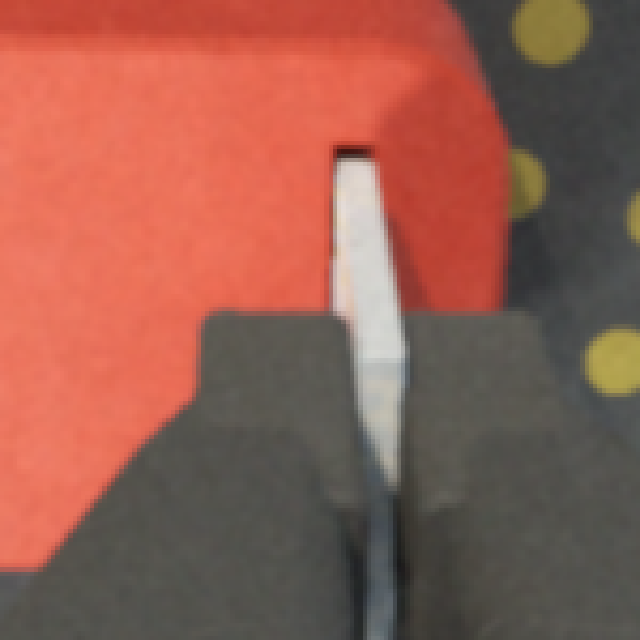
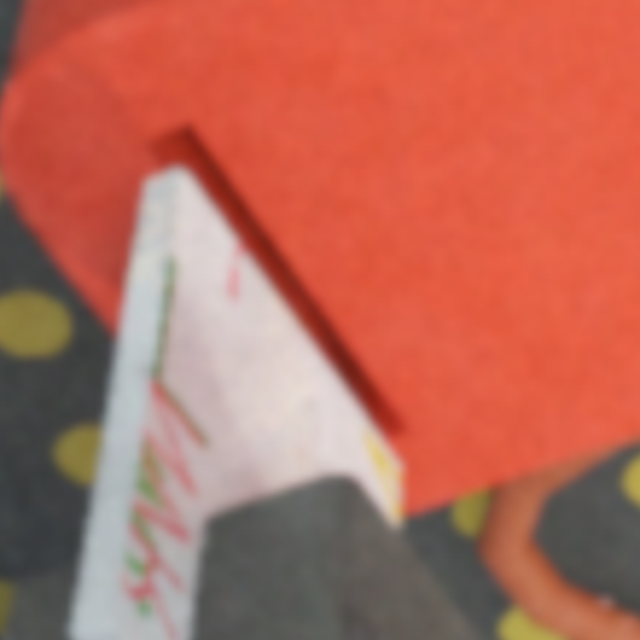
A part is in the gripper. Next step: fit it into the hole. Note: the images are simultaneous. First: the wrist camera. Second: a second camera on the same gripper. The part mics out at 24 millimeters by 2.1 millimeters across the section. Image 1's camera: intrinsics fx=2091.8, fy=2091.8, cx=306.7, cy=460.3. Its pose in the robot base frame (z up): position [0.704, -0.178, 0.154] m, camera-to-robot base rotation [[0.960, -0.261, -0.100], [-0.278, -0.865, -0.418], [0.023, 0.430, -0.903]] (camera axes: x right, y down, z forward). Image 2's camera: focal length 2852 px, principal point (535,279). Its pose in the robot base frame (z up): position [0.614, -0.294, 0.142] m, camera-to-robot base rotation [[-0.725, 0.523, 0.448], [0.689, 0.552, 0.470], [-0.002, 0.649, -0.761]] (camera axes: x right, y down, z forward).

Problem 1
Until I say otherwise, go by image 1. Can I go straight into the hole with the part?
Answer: Yes. It's lined up and straight, so slide it straight in.

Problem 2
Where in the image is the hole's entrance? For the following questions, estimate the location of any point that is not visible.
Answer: (347,322)

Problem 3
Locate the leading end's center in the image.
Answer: (349,338)

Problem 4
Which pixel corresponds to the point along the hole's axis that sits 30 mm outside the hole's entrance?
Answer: (369,527)

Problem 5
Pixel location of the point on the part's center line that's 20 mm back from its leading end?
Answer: (363,469)

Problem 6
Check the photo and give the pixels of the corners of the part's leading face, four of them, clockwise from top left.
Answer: (338,161), (371,162), (359,501), (328,501)

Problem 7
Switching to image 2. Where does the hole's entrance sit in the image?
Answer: (282,293)

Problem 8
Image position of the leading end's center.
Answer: (279,328)

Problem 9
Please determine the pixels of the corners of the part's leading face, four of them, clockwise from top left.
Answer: (147,179), (182,165), (400,465), (367,477)

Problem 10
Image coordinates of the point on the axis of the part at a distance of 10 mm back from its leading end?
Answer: (266,457)

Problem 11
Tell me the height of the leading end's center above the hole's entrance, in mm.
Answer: 2.9 mm

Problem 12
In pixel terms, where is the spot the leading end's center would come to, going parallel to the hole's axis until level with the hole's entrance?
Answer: (283,293)

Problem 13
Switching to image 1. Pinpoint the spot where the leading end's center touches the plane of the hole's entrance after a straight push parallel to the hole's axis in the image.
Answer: (347,321)

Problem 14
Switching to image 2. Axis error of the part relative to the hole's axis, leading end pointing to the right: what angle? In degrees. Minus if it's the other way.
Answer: 0

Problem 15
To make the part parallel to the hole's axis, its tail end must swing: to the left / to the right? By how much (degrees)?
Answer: 0°

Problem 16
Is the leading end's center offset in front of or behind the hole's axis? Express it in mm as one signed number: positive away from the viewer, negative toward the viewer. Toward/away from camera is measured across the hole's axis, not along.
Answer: 0.0
